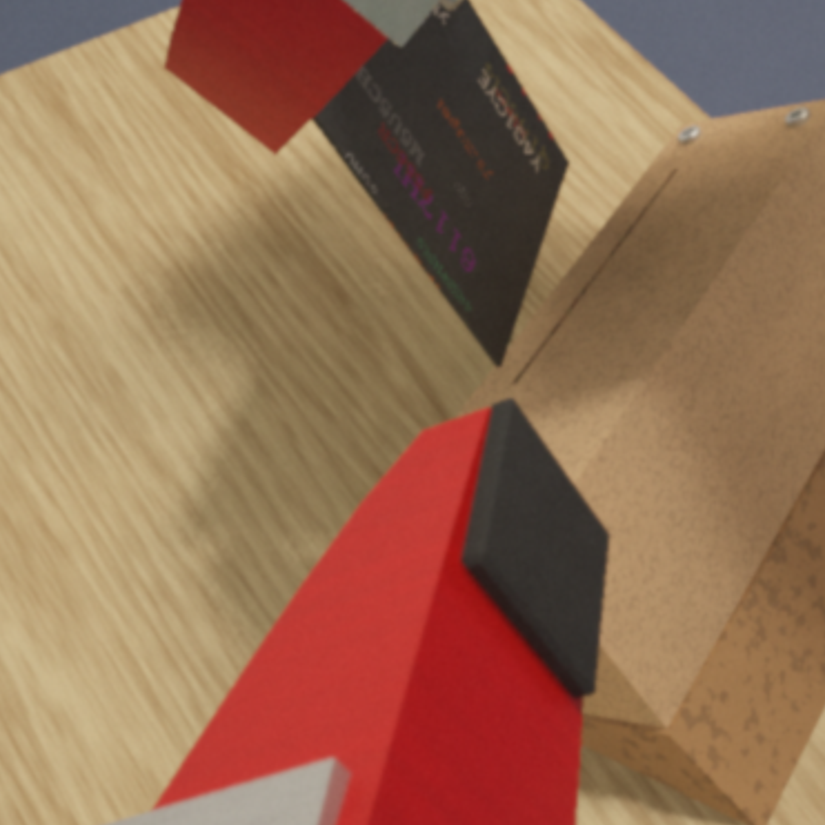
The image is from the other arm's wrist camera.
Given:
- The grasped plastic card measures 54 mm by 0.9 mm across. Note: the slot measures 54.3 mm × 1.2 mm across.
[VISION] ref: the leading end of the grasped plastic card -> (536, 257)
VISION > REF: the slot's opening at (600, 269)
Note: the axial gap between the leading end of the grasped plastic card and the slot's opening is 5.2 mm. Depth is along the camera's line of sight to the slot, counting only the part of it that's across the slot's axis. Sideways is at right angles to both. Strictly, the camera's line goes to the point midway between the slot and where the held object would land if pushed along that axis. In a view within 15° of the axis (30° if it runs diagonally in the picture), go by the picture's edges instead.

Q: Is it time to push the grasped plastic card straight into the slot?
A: Not yet. Tilt the grasped plastic card's tail end 4 degrees to the far side, pivoting on its tip. Roll it 20 degrees clockwise, as seen from its tail end. Shift the grasped plastic card 7.7 mm right and 5.9 mm to the near side. Then guide it straight in.
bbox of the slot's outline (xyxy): [515, 172, 675, 378]
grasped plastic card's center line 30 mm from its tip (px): (437, 110)
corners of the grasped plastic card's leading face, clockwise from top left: (564, 168), (569, 167), (504, 361), (499, 362)
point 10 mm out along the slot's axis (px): (569, 221)
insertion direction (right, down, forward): [0.44, 0.69, 0.58]
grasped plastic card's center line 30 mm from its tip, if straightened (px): (435, 106)
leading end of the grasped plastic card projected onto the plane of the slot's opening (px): (552, 281)
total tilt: 4 degrees
